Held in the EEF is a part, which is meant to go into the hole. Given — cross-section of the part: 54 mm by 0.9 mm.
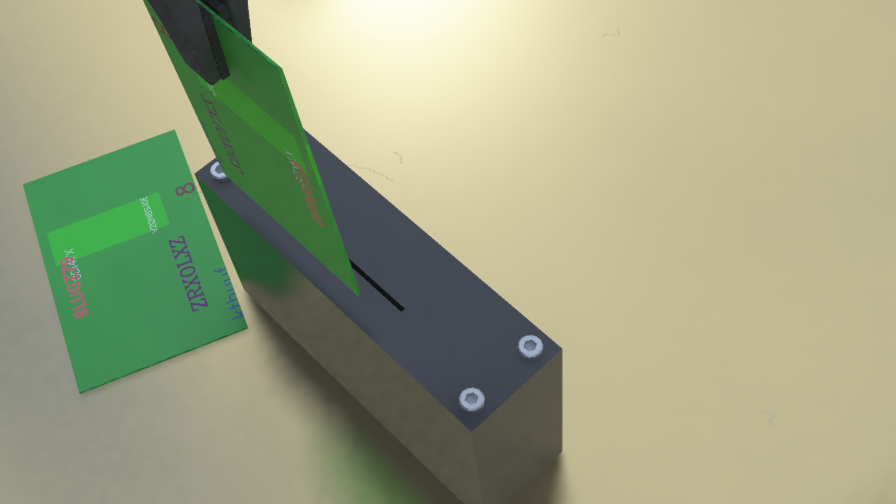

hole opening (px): (332, 246)
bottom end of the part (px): (289, 231)
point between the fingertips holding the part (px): (220, 62)
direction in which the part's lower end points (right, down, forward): [0.11, 0.51, 0.85]

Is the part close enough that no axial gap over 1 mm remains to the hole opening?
no
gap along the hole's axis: 10.2 mm
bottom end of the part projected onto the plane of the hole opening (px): (296, 252)

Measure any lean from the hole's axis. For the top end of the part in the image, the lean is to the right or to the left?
left

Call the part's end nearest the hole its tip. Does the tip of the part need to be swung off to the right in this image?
No.

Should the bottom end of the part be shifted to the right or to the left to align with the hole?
right

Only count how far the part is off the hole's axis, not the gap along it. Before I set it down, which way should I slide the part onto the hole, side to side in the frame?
Right

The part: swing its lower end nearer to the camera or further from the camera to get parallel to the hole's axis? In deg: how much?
0.9° nearer

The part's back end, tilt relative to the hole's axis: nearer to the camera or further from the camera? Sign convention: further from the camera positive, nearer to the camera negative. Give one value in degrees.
-0.9
